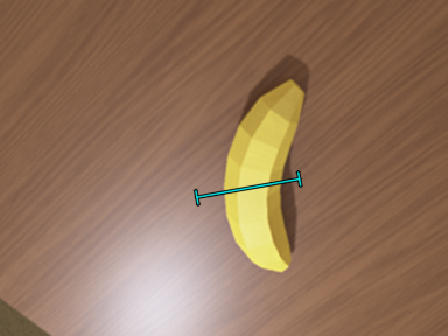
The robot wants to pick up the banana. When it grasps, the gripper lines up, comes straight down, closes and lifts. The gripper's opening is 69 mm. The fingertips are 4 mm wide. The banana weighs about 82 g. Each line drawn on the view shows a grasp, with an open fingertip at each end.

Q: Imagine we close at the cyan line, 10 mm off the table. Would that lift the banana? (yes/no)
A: yes
